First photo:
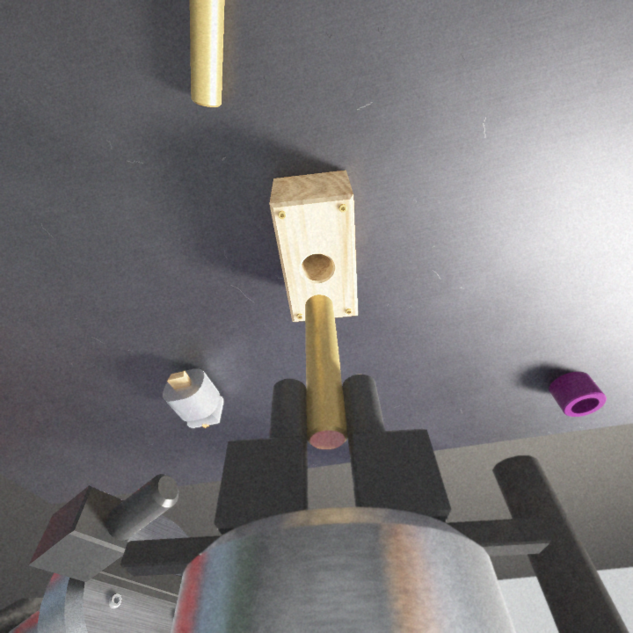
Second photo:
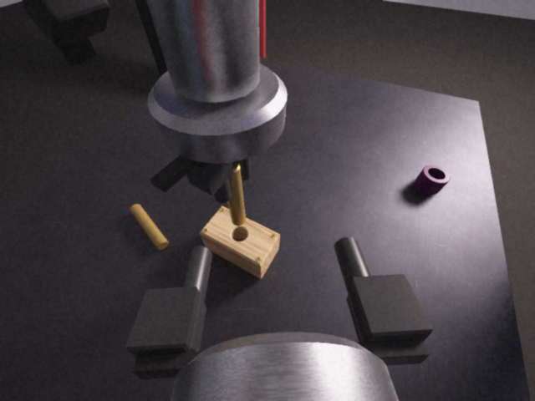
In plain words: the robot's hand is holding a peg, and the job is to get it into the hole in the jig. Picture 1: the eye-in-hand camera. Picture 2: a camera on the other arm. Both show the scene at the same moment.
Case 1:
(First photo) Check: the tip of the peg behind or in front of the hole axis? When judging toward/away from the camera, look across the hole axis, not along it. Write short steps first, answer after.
The first photo: tip at [318, 304], hole at [317, 268]
The second photo: tip at [238, 220], hole at [239, 233]
Let g be the gap along the axis, d the offset away from the first photo's camera, and s the offset to the right in the first photo
s ≈ -0.3 mm
In the first photo it looks 17.6 mm out along the axis: 0.53 g + 0.84 d = 17.6
In the second photo it looks 13.0 mm out along the axis: 0.5 g - 0.61 d + 0.62 s = 13.0
Solving: g = 29.3 mm, d = 2.4 mm
Answer: behind
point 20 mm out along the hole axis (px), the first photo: [318, 289]
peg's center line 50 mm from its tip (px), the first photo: [324, 385]
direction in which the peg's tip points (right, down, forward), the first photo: [-0.03, -0.64, 0.77]
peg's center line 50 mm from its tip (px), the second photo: [233, 186]
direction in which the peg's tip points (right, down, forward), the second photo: [-0.01, 0.60, 0.80]
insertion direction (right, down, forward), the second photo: [-0.01, 0.60, 0.80]
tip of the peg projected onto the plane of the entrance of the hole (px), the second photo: [240, 235]
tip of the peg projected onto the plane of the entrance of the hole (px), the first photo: [316, 272]
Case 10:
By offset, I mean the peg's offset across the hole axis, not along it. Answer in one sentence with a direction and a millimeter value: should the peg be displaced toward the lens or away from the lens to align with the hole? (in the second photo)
It should be displaced 1.8 mm away from the lens.
